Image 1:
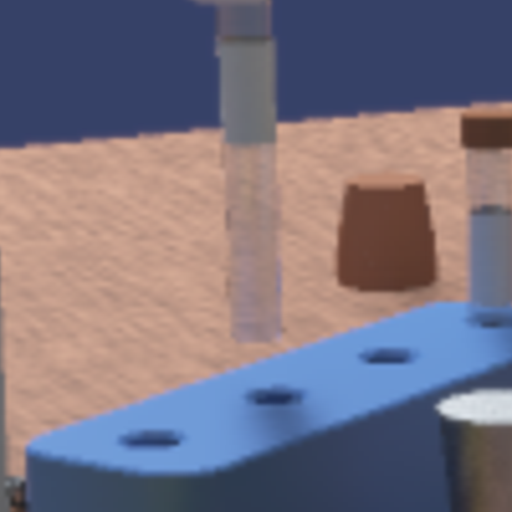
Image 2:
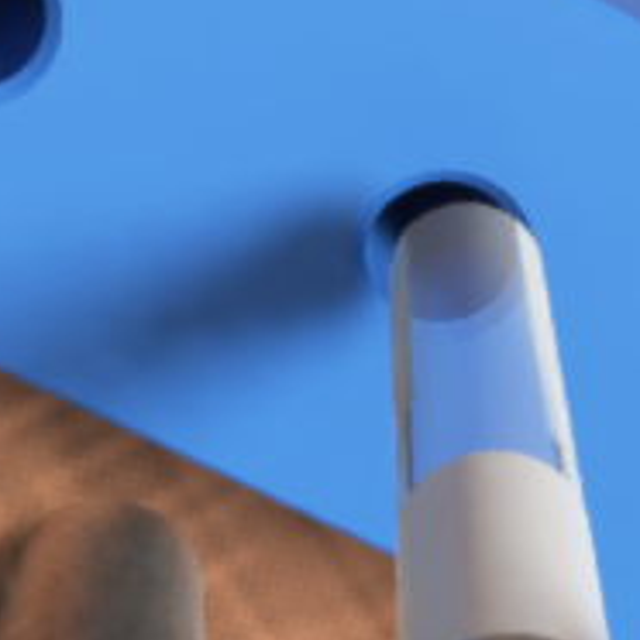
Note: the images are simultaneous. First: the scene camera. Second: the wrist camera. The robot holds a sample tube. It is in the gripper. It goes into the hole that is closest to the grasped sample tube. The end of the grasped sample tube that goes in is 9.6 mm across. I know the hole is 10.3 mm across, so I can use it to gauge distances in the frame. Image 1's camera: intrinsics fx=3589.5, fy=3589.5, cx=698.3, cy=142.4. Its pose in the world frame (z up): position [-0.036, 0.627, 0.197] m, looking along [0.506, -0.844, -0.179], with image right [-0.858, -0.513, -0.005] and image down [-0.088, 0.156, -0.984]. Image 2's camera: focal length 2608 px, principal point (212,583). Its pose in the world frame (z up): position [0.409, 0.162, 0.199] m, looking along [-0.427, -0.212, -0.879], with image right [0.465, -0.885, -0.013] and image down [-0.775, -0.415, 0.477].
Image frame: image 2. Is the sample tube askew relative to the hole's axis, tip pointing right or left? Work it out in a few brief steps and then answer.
Tip at (464,269)
30 mm back along its center line: (485,478)
If it were straight, that would be at (505,479)
The difference has a component of 19.3 px left
At about 19.09 px/mm, that's 19.3 / 19.09 = 1.0 mm
Its back end leans asin(1.0 / 30) = 2° that way, so its tip points right
Answer: Right
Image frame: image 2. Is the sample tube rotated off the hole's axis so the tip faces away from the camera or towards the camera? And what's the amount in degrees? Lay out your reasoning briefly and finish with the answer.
If it were straight, the sample tube would be seen about 22° from end-on
It's seen about 22° from end-on
Its back end leans 22 - 22 = 0°
Answer: 0 deg
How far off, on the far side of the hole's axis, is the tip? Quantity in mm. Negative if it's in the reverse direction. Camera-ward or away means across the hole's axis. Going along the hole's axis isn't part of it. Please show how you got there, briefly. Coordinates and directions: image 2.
Image 2: tip at (464,269), hole at (442,258)
Image 1: tip at (256,337), hole at (276,395)
Let g be the gap along the axis, d the offset away from image 2's camera, and s the offset to the right in image 2
s ≈ 1.3 mm
In image 2 it looks 1.0 mm out along the axis: 0.37 g + 0.93 d - 0.01 s = 1.0
In image 1 it looks 10.7 mm out along the axis: 0.97 g + 0.01 d + 0.25 s = 10.7
Solving: g = 10.7 mm, d = -3.2 mm
Answer: -3.2
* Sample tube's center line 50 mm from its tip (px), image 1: (246,68)
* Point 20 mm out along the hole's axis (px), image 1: (273,289)
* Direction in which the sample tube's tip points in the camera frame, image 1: [0.01, 0.98, 0.21]
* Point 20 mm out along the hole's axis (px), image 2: (463,379)
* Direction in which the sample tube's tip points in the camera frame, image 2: [0.05, -0.47, 0.88]
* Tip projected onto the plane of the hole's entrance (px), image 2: (452,210)
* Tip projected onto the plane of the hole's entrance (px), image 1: (258,394)
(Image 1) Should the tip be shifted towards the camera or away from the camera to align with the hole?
Towards
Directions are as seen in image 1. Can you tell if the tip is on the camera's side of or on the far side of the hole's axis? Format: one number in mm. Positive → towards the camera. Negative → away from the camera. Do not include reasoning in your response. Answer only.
-1.2
